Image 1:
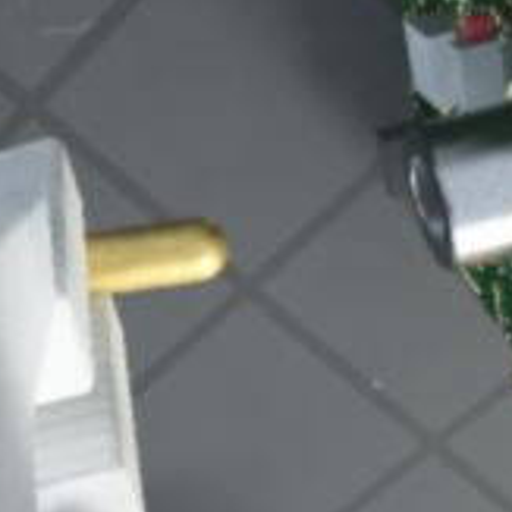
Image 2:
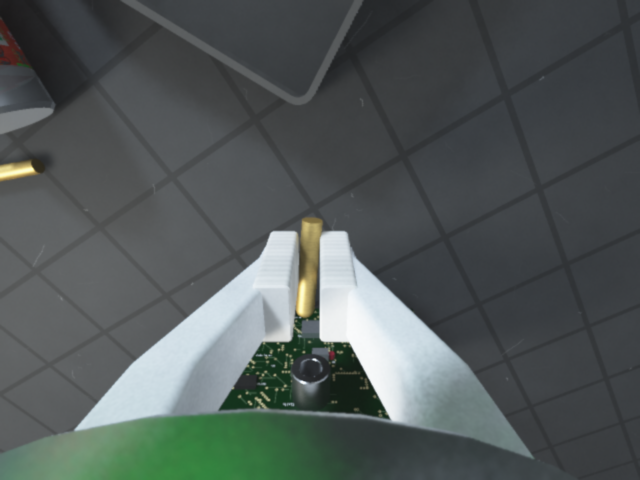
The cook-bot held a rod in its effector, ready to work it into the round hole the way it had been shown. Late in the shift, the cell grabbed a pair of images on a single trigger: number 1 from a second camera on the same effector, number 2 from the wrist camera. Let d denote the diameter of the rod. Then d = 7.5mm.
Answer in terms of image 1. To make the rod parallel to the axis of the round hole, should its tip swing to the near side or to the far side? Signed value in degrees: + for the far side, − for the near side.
+1
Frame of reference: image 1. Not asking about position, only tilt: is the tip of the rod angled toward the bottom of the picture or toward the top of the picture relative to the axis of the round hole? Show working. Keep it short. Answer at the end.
Tip at [227, 244]
10 mm back along its center line: [142, 256]
If it were straight, that would be at [144, 265]
The difference has a component of 9.4 px toward the top of the picture
At about 8.44 px/mm, that's 9.4 / 8.44 = 1.1 mm
Its back end leans asin(1.1 / 10) = 6° that way, so its tip points toward the bottom of the picture
Final answer: down
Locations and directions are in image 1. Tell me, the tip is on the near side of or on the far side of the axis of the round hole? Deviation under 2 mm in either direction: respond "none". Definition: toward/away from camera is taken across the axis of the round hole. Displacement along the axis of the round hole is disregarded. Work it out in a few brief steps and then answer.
Image 1: tip at [227, 244], round hole at [426, 199]
Image 2: tip at [304, 315], round hole at [310, 367]
Let g be the gap along the axis, d the offset away from image 1's camera, and s the offset downward in image 1
s ≈ -0.8 mm
In image 1 it looks 22.5 mm out along the axis: 0.98 g + 0.22 d = 22.5
In image 2 it looks 19.7 mm out along the axis: 0.7 g + 0.64 d - 0.31 s = 19.7
Solving: g = 21.4 mm, d = 7.0 mm
Final answer: far side
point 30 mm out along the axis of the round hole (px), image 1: [157, 270]
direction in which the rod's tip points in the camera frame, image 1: [0.98, -0.15, -0.15]
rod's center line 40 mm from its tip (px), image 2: [312, 222]
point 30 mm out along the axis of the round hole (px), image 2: [309, 308]
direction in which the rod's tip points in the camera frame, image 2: [-0.09, 0.93, 0.35]
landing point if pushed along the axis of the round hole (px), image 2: [305, 356]
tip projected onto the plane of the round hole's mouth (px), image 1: [411, 195]
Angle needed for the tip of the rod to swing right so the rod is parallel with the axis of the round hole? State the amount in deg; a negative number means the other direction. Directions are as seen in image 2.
+5
